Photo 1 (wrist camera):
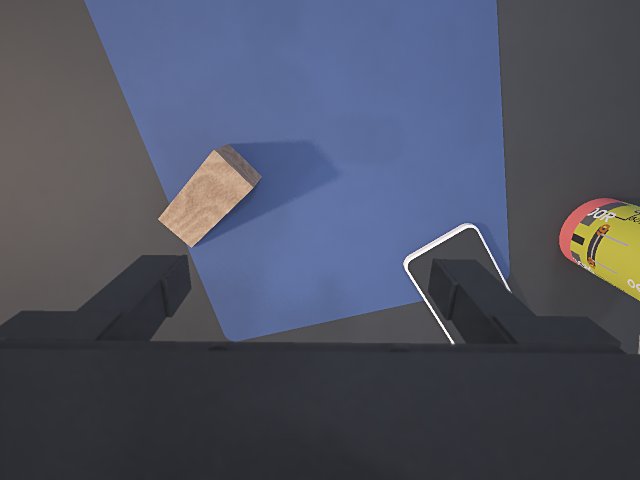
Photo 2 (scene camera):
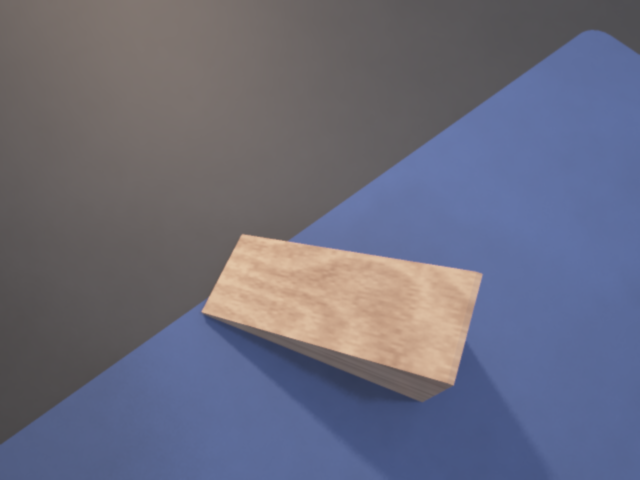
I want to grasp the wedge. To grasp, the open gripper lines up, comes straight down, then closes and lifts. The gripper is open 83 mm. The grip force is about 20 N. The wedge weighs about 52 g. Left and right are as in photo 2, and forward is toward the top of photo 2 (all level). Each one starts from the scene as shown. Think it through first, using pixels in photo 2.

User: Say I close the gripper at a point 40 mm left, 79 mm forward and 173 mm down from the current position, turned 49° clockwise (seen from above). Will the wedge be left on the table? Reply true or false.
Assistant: Open fingertips: (323, 391) and (406, 205)
Their height above the table: 16 mm
Way in: clear.
The fingers overlap it by 18 mm from their tips.
Width at the pads: 37 mm
Once gripped, the pads press on it head-on.
Weight: about 52 g
Center of mass: (360, 315), 1 mm horizontally from the middle of where it's gripped
The pads can hold that.
Answer: false

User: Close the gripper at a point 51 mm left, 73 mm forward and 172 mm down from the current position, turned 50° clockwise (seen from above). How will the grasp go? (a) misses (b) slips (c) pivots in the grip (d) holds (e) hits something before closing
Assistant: Open fingertips: (289, 407) and (382, 217)
Their height above the table: 17 mm
Way in: clear.
The fingers overlap it by 13 mm from their tips.
Width at the pads: 38 mm
Once gripped, the pads press on it head-on.
Weight: about 52 g
Center of mass: (360, 315), 9 mm horizontally from the middle of where it's gripped
The pads can hold that.
Answer: d

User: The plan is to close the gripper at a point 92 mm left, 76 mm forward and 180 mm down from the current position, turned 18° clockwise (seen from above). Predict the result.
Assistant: Open fingertips: (233, 210) and (239, 410)
Their height above the table: 9 mm
Way in: clear.
The fingers overlap it by 5 mm from their tips.
They meet a corner or a slope.
That's too steep for friction to hold.
Answer: It slips out of the fingers as they lift.

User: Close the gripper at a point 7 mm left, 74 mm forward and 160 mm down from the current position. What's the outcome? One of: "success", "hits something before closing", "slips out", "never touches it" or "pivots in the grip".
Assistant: Open fingertips: (409, 199) and (532, 403)
Their height above the table: 29 mm
Way in: clear.
The fingers overlap it by 16 mm from their tips.
They meet a corner or a slope.
That's too steep for friction to hold.
Answer: slips out
